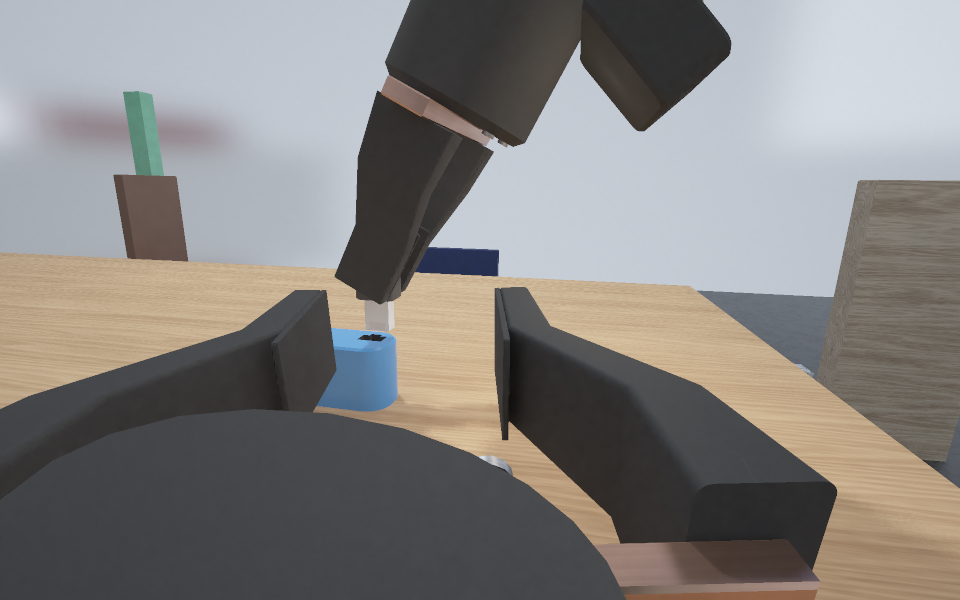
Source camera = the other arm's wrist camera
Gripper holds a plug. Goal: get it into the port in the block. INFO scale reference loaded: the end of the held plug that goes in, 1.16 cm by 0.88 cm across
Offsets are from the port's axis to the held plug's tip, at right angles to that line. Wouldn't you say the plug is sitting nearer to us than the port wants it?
Yes
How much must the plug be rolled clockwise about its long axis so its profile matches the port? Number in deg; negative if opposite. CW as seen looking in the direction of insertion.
0.0
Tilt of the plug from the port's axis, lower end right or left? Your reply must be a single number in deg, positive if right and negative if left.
0.0
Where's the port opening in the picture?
[372, 338]
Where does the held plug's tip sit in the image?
[380, 328]
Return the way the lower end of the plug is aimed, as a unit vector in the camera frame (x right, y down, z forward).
[-0.02, 0.97, 0.24]
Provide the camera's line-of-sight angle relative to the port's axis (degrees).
71.6°
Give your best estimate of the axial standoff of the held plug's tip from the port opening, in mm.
6.3 mm
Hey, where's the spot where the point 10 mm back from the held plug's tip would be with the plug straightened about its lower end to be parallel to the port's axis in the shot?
[379, 308]
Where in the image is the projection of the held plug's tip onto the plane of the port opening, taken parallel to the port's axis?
[380, 341]
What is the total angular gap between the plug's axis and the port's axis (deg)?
0.0°
